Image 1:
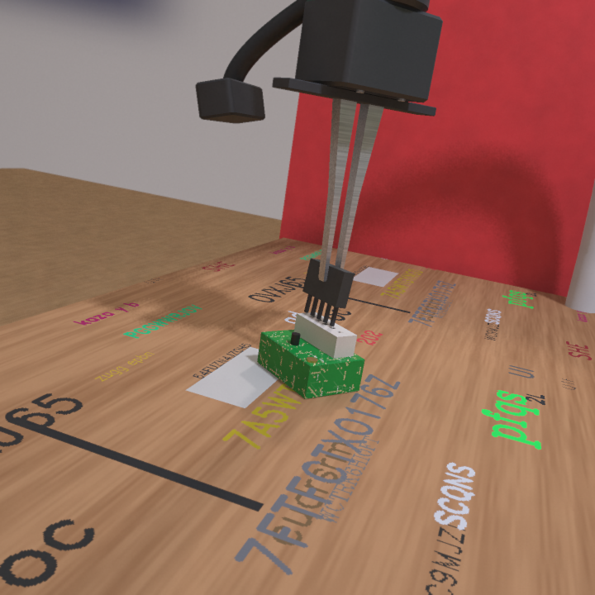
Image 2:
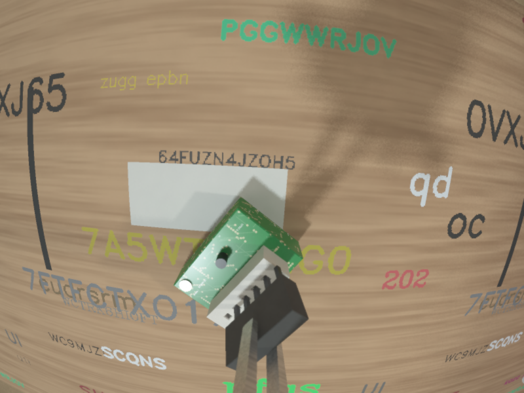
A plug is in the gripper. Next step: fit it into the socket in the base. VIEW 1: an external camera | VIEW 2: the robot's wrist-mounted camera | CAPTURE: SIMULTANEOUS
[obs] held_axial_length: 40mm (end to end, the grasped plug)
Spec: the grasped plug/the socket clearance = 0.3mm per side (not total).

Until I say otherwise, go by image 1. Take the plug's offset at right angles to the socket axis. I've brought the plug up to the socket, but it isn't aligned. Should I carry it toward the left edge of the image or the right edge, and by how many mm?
The right edge, 6 mm
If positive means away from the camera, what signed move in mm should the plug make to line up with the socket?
-7 mm
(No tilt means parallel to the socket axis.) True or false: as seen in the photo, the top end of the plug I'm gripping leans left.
False
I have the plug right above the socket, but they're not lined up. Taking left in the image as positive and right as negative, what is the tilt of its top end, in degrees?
-5°
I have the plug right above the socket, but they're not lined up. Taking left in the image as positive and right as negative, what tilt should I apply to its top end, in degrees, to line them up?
5°
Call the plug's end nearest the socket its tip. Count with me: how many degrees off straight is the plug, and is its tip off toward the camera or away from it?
5 degrees, toward the camera.
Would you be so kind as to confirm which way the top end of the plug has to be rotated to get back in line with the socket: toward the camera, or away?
Toward
